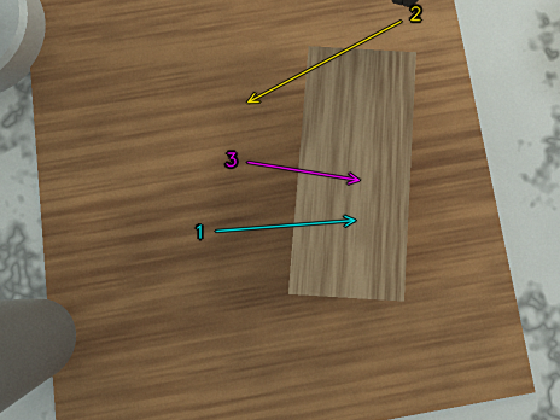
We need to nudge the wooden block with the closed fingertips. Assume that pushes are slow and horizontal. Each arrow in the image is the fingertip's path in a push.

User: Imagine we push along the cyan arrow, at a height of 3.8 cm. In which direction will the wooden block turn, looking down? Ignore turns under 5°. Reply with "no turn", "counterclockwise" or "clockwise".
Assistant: counterclockwise
